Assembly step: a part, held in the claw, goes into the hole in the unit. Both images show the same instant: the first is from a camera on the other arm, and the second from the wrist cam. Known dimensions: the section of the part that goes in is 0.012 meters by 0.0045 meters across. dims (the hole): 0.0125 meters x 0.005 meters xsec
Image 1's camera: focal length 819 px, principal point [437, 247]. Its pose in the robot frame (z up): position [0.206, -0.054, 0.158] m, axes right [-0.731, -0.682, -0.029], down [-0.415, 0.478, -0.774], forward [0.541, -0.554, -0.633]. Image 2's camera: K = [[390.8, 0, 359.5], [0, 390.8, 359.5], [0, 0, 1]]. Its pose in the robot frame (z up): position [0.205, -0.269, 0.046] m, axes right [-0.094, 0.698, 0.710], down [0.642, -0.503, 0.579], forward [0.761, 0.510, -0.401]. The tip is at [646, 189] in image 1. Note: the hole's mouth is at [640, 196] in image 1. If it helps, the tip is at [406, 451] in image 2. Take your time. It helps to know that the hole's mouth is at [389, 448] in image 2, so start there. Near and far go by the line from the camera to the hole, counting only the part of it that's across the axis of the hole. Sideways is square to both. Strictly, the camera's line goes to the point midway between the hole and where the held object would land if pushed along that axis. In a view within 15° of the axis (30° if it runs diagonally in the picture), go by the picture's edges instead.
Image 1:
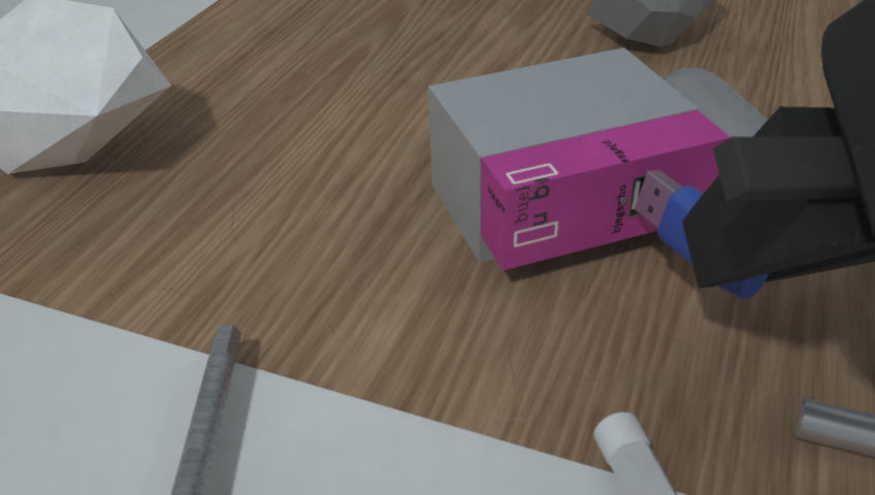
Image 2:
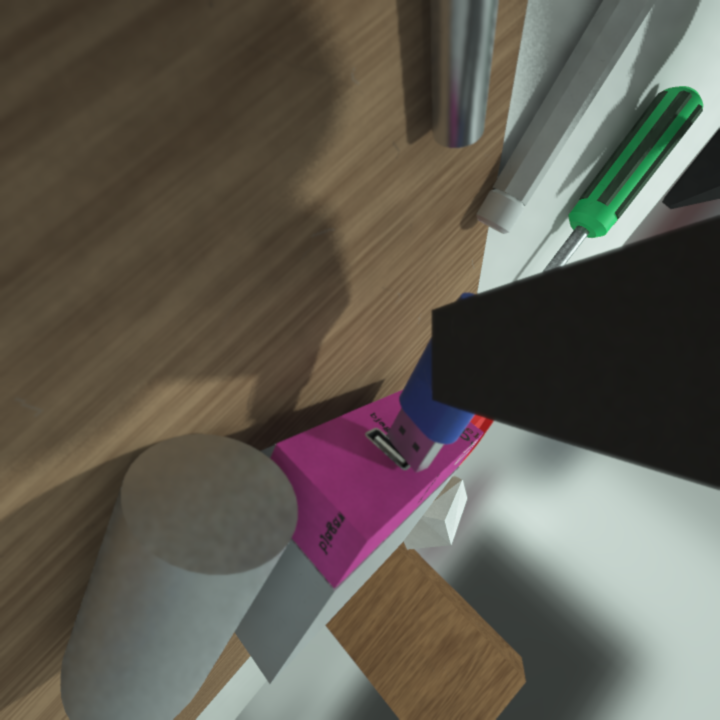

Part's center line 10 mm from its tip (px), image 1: [670, 208]
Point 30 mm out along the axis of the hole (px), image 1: [702, 261]
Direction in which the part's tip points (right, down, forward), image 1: [-0.46, -0.55, 0.70]
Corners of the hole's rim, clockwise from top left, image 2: [366, 434], [377, 429], [413, 461], [403, 469]
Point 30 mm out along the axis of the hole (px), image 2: [450, 351]
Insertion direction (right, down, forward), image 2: [-0.41, 0.80, 0.44]
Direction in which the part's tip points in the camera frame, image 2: [-0.33, 0.77, 0.55]
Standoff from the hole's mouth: 2.4 mm
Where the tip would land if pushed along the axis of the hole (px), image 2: [401, 458]
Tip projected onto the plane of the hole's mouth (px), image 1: [641, 184]
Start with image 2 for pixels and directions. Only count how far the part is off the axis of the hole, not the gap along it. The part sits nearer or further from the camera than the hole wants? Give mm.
Nearer, 0.8 mm.
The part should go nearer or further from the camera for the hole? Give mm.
Further, 0.8 mm.
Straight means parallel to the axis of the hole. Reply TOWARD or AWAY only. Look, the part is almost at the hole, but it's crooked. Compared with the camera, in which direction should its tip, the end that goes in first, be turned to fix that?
TOWARD
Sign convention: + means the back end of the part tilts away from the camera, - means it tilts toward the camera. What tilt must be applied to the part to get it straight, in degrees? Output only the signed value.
+8
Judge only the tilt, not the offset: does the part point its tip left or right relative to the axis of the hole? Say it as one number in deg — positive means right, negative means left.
1
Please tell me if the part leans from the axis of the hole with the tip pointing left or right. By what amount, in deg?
Right, 1 deg
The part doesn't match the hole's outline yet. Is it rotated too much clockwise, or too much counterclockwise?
It's rotated too much clockwise.
